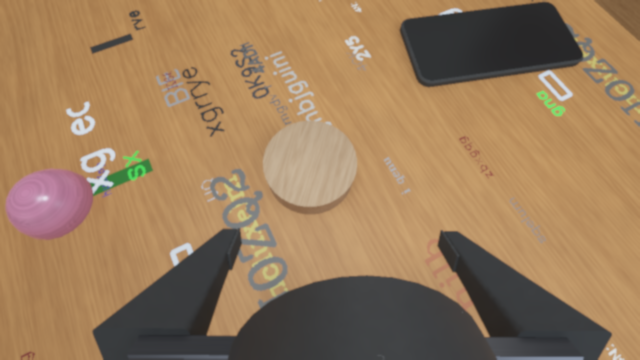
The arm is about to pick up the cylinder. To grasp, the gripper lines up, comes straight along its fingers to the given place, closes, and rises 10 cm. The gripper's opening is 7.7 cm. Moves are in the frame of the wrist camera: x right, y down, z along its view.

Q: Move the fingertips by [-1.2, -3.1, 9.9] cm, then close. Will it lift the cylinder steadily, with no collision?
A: Yes

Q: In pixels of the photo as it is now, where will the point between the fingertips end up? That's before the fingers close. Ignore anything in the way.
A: [313, 167]

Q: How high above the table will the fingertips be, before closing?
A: 1.7 cm
